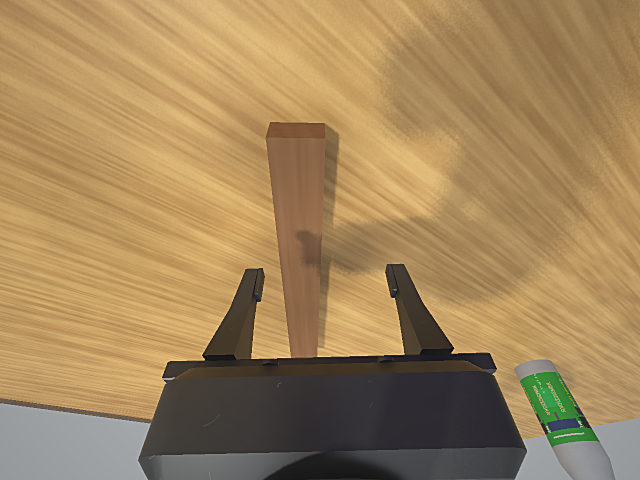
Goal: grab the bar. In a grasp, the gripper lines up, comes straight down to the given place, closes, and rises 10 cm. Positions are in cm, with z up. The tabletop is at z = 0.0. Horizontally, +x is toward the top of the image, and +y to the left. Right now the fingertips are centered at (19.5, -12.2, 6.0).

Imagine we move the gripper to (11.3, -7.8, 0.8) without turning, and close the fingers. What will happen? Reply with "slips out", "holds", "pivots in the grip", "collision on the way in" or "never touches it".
collision on the way in

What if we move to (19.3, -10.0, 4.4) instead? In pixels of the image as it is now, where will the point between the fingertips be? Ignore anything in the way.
(281, 247)

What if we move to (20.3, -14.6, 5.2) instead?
(376, 244)

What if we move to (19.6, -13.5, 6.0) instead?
(353, 265)

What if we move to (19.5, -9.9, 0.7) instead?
(285, 200)

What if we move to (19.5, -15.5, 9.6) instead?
(417, 343)

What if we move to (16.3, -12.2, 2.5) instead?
(322, 259)
